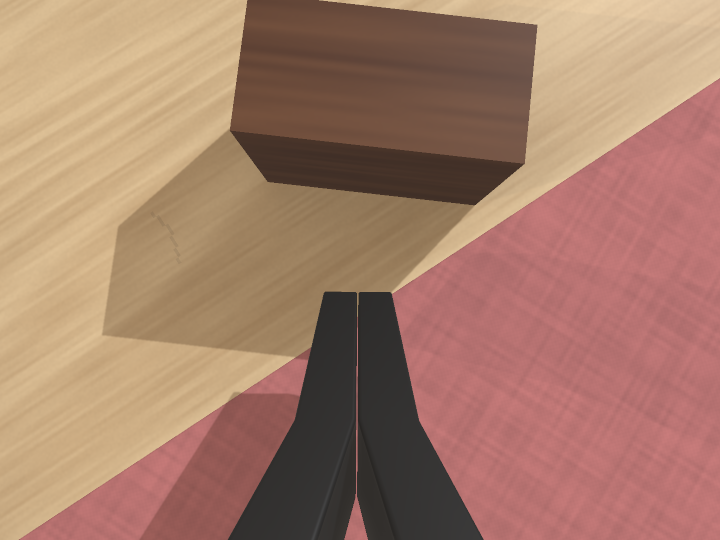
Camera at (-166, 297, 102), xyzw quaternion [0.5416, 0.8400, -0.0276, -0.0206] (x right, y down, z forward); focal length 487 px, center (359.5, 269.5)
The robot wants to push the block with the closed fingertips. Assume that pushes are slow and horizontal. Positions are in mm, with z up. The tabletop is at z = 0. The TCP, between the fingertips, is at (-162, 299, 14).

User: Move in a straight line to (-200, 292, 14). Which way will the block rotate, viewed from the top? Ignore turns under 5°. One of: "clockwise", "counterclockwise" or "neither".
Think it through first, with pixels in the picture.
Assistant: The push goes from (357, 331) to (408, 123).
In the picture, it goes mostly up.
The center of mass is at (380, 116).
The push's line passes right of the center of mass.
Pushing up, right of the center of mass, turns it counterclockwise.
Answer: counterclockwise

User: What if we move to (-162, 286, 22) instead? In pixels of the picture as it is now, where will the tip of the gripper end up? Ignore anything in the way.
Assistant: (285, 300)

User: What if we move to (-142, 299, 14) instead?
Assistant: (312, 430)

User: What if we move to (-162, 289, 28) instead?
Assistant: (296, 308)
